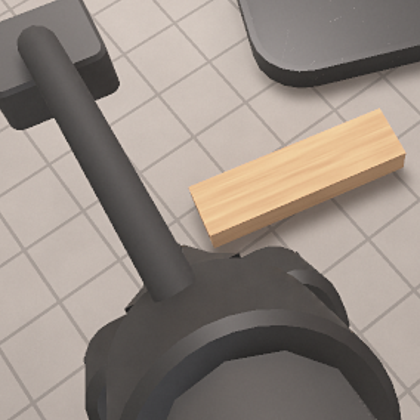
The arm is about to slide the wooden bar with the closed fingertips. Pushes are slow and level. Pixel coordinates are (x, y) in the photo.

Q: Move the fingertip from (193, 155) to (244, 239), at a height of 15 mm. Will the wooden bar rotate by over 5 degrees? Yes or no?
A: Yes
